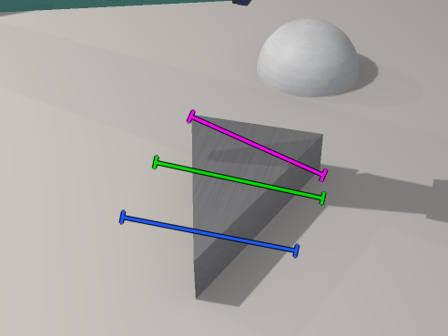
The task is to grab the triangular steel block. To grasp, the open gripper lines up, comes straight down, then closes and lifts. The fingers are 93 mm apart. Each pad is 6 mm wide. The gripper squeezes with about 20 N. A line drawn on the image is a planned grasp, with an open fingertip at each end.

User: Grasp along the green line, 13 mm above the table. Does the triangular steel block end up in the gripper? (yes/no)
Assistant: yes
